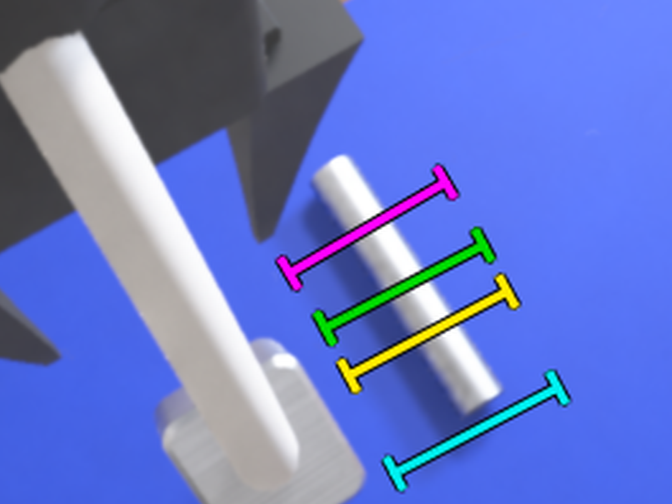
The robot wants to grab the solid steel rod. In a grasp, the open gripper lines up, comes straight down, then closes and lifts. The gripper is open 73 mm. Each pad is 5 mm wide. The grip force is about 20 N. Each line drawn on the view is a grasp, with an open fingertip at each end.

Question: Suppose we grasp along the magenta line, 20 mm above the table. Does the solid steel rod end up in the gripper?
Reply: No
